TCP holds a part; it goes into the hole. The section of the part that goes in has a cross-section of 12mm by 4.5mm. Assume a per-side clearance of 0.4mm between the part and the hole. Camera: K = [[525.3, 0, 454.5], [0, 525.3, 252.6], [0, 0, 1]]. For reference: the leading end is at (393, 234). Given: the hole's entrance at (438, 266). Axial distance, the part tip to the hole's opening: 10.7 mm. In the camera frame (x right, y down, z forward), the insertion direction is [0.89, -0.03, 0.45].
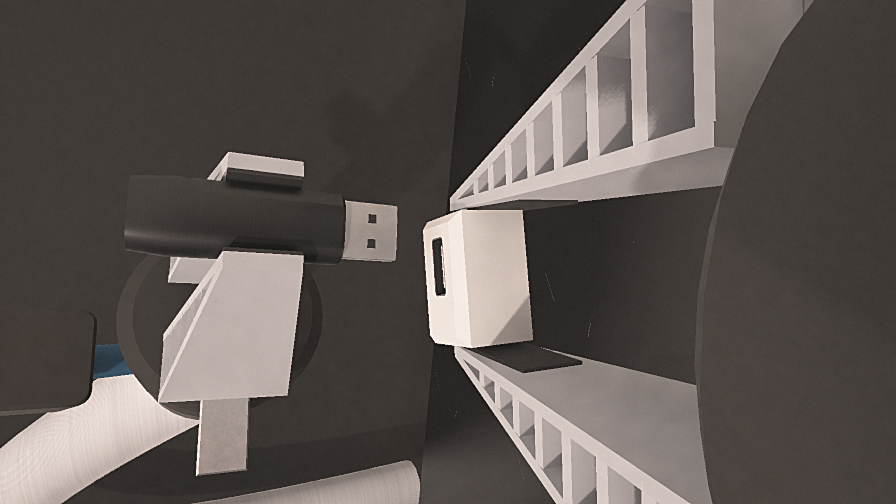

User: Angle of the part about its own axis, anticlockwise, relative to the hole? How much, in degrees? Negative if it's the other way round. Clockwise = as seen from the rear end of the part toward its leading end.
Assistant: -2
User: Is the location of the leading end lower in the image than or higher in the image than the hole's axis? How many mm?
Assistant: 7.7 mm higher
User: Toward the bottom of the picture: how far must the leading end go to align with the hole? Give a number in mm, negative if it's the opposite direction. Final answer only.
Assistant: 7.7
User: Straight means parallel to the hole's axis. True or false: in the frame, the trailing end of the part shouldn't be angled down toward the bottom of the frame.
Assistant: False
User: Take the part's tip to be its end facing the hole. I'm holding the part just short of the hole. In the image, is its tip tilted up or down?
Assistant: Down
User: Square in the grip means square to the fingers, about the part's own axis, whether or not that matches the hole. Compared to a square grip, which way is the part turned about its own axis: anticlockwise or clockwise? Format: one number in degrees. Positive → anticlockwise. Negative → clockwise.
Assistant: -14
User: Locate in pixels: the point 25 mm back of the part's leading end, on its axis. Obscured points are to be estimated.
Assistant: (275, 224)
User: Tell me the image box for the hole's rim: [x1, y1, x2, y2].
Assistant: [432, 237, 445, 295]
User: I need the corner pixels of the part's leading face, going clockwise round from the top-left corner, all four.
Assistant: (391, 208), (398, 205), (396, 260), (389, 261)
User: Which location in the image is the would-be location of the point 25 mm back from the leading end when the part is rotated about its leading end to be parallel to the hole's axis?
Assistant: (275, 236)
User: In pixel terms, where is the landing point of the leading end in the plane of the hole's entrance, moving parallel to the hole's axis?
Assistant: (437, 233)
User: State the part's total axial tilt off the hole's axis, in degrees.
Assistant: 5
